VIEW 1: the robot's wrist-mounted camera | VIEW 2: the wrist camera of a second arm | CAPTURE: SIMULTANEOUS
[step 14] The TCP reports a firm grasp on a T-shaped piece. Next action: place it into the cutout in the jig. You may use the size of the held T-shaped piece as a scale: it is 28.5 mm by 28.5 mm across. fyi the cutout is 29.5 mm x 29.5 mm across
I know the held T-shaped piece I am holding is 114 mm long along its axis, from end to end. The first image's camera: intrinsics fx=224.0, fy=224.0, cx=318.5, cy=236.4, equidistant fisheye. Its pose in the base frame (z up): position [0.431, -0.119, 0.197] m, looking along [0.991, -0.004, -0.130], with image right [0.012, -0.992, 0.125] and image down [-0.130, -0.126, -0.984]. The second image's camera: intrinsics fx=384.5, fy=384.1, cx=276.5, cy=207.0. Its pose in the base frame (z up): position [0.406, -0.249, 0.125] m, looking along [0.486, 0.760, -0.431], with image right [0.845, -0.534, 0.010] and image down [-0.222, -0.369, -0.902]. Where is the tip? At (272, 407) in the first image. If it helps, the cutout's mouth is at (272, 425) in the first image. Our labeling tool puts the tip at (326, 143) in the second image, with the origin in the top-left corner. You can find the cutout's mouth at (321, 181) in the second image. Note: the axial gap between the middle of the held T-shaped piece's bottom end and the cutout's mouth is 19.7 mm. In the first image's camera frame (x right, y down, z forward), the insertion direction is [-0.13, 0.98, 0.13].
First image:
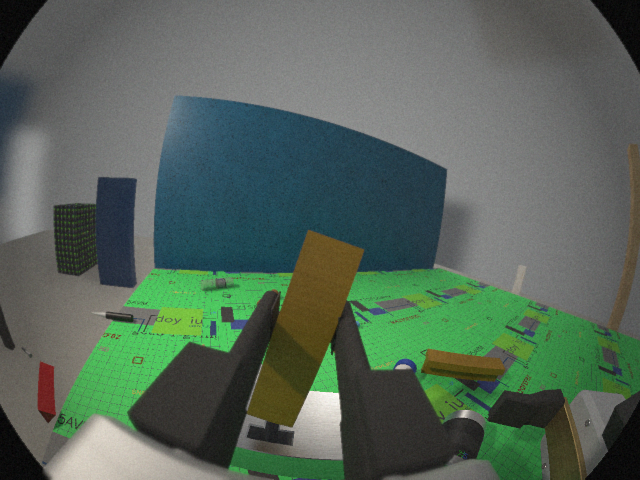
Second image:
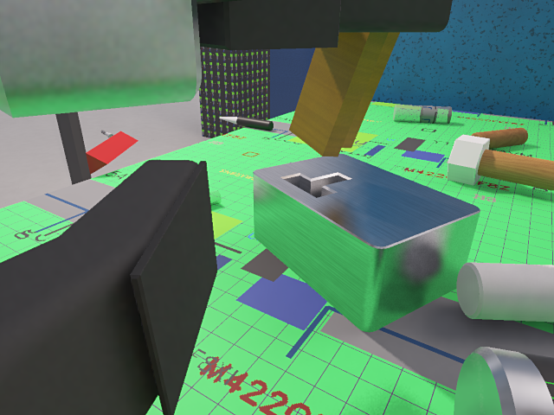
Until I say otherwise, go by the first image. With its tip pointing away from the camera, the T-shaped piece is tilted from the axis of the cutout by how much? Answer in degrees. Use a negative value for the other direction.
-9
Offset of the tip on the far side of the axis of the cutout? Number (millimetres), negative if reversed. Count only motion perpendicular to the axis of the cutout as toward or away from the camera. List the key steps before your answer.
The first image: tip at (272, 407), cutout at (272, 425)
The second image: tip at (326, 143), cutout at (321, 181)
Let g be the gap along the axis, d the offset away from the first image's camera, and s the offset to the right in the first image
s ≈ 0.0 mm
In the first image it looks 12.2 mm out along the axis: 0.55 g + 0.83 d = 12.2
In the second image it looks 18.8 mm out along the axis: 0.93 g + 0.27 d - 0.24 s = 18.8
Solving: g = 19.7 mm, d = 1.6 mm
Answer: 1.6
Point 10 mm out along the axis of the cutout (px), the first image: (272, 417)
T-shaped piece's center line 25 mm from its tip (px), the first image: (282, 380)
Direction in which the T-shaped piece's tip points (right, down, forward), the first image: [-0.33, 0.94, -0.07]
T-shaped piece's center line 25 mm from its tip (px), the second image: (344, 95)
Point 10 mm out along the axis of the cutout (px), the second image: (323, 162)
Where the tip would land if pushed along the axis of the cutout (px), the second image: (323, 180)
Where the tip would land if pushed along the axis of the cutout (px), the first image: (272, 423)
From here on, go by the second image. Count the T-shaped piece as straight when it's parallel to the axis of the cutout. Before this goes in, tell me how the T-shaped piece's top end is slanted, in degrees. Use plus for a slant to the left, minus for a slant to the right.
-17°
